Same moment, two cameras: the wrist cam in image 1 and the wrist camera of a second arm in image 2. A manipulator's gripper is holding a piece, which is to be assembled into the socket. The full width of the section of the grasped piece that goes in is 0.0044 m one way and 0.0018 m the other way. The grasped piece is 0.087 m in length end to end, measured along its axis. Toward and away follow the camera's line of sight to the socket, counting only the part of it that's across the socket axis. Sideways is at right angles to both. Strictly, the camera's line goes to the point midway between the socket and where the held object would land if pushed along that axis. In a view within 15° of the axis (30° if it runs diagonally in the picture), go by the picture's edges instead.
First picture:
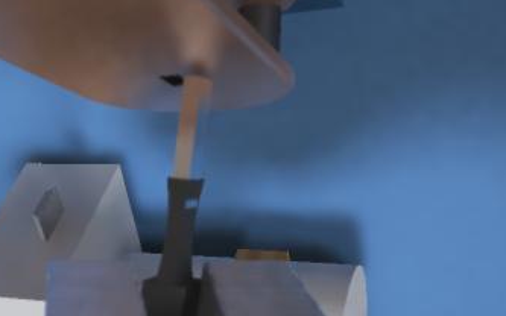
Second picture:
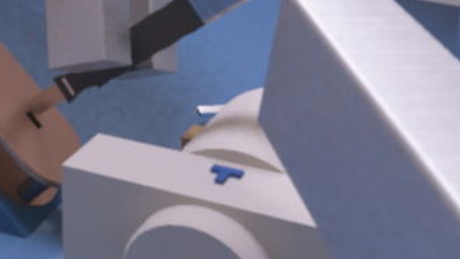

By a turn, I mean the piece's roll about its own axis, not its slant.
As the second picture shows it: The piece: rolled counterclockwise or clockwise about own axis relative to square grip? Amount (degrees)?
Counterclockwise, 26.1 deg
